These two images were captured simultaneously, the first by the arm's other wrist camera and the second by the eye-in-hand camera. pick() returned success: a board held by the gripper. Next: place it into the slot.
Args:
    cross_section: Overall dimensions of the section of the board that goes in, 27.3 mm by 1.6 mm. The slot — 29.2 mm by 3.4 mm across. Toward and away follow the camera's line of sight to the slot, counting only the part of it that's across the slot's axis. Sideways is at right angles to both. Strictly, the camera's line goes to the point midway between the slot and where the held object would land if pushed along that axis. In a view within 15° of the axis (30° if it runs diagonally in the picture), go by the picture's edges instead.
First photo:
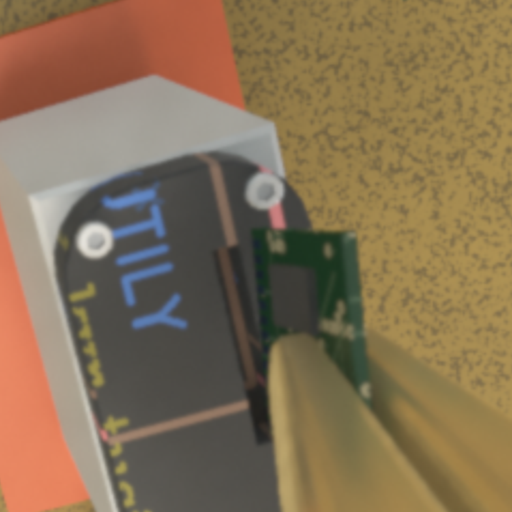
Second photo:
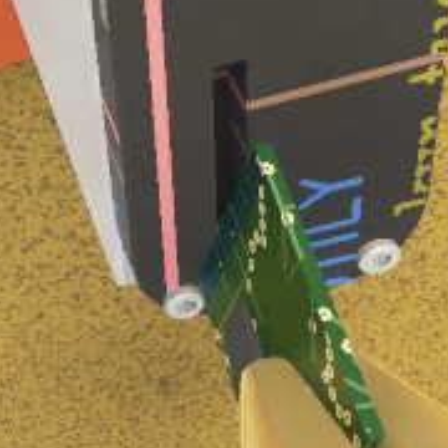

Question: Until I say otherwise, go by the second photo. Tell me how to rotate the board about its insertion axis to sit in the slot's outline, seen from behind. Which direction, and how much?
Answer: Counterclockwise, 10 degrees
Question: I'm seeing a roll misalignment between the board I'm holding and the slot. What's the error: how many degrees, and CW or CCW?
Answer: 10° CW
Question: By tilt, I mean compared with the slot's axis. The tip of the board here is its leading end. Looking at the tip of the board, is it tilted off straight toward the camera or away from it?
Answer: Toward
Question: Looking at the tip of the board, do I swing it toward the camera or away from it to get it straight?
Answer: Away
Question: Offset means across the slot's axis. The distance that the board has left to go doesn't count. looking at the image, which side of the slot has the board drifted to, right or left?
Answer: left
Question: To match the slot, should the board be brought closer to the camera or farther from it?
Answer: Closer
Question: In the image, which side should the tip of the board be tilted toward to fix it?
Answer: Left
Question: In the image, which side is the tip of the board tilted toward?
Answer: Right
